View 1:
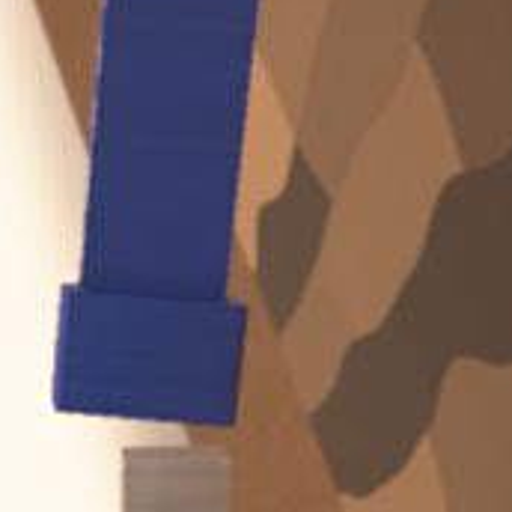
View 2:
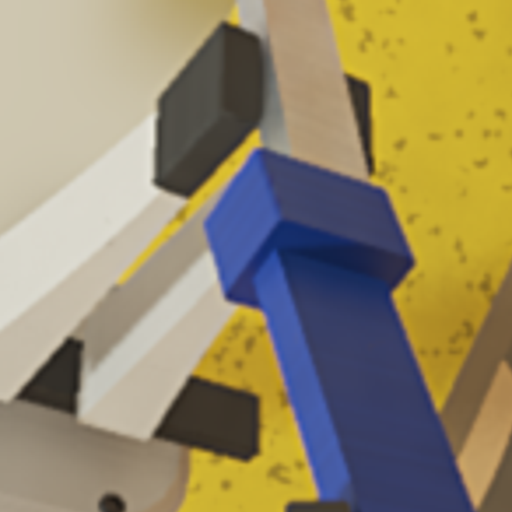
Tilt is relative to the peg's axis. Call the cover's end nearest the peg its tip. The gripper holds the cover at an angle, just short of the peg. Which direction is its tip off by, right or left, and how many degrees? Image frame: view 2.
Left, 6 degrees
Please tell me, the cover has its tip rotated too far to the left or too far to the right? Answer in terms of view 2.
Too far to the left.
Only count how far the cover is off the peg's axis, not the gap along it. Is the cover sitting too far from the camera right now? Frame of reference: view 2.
No
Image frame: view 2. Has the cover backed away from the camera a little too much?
No
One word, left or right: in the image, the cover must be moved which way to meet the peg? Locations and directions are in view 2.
right
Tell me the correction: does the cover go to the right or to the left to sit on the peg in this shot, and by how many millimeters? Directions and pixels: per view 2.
To the right, 3.5 millimeters
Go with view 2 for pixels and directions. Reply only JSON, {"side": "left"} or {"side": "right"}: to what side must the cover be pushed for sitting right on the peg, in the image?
{"side": "right"}
